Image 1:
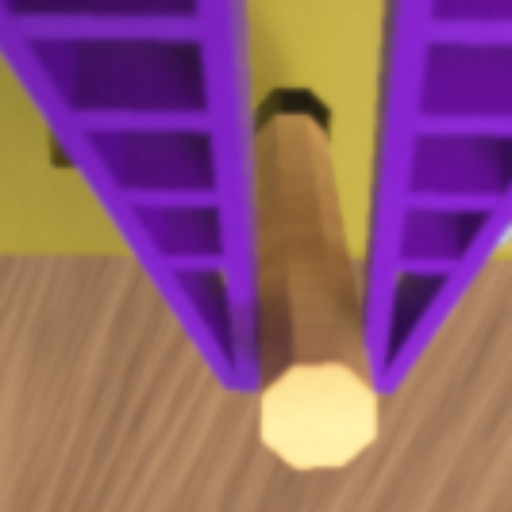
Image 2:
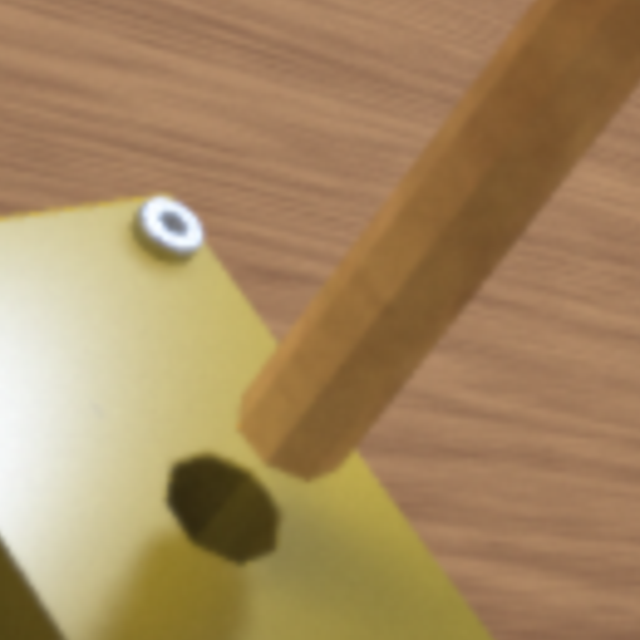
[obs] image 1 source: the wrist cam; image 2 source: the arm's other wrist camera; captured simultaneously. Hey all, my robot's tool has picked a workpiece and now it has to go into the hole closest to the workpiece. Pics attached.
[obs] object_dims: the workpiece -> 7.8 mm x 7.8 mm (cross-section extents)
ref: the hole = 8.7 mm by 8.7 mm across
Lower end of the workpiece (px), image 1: (290, 149)
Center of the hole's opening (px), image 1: (291, 125)
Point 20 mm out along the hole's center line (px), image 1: (288, 182)
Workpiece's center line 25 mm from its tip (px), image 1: (298, 223)
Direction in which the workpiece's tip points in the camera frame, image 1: [-0.03, -0.45, 0.89]
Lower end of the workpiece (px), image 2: (289, 433)
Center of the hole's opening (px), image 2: (224, 506)
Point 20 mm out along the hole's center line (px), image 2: (385, 320)
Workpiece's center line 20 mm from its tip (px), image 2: (443, 231)
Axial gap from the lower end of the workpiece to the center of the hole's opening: 7.9 mm
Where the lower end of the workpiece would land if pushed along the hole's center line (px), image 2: (228, 504)
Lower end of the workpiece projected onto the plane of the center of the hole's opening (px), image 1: (291, 128)
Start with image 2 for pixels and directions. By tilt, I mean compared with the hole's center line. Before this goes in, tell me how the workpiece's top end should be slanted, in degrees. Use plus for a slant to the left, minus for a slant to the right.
-3°
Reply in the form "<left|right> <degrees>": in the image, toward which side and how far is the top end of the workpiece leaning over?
left 3
